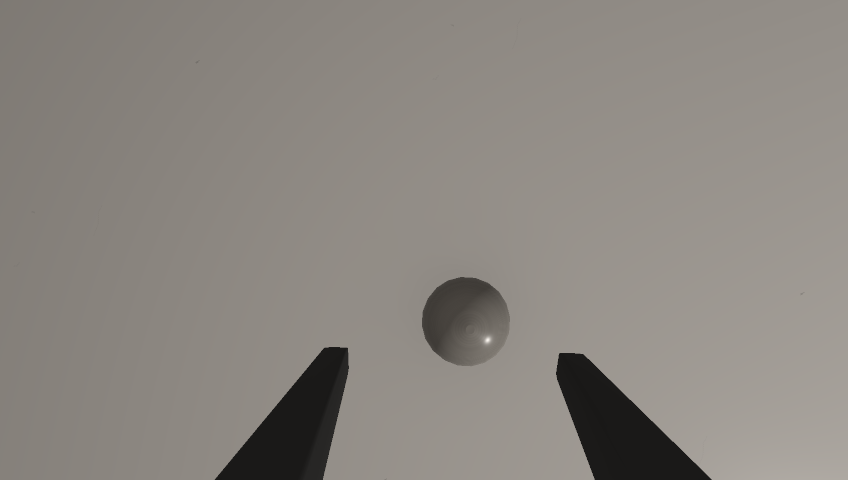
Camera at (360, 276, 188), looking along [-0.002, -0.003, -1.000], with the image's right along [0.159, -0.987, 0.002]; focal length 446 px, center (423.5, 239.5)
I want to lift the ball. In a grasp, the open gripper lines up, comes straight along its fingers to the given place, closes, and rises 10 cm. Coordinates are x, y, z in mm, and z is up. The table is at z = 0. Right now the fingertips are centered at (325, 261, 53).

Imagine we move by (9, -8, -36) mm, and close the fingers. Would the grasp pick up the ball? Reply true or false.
true
